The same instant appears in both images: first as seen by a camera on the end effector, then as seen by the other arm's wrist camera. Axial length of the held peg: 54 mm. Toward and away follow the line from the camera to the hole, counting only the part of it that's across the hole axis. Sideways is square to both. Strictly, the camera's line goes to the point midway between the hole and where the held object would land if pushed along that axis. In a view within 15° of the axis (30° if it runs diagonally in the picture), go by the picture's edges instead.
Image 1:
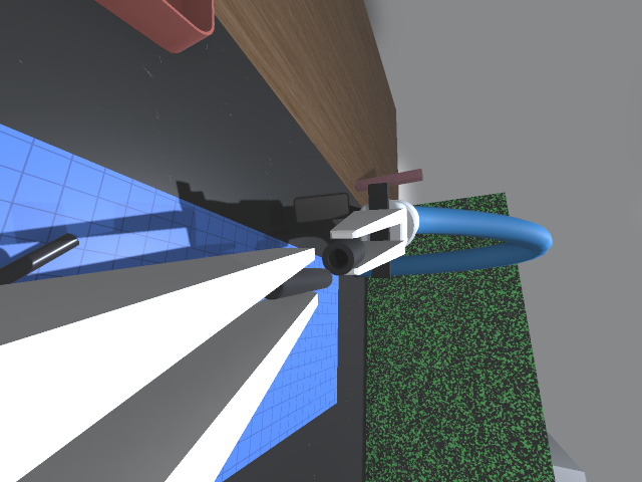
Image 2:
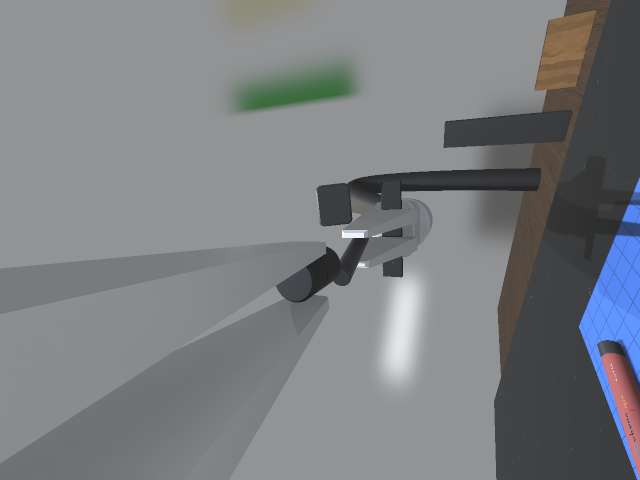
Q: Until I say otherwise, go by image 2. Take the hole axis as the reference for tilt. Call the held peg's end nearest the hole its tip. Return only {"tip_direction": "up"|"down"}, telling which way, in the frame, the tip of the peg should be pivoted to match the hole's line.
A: {"tip_direction": "up"}
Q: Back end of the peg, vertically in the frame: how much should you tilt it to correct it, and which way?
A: 14°, down
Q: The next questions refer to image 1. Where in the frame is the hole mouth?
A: x=337, y=259
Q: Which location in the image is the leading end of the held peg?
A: x=323, y=278
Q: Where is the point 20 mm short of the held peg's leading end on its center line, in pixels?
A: x=309, y=279
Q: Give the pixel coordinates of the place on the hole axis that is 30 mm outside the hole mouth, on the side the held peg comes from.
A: x=314, y=273
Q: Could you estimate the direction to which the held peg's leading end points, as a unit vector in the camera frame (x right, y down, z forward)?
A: [0.29, 0.11, 0.95]
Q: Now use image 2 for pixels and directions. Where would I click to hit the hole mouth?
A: x=322, y=264
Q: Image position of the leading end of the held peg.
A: x=340, y=277
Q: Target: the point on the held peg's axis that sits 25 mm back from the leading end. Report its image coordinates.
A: x=352, y=256
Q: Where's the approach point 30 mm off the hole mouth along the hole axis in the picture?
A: x=345, y=253
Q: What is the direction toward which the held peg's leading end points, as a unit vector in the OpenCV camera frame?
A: [-0.31, 0.35, -0.88]
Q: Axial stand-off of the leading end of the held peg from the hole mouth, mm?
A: 8.7 mm
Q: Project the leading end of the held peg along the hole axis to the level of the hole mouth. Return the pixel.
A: x=333, y=282
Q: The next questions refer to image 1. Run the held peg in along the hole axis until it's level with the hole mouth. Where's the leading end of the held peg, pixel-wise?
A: x=329, y=273
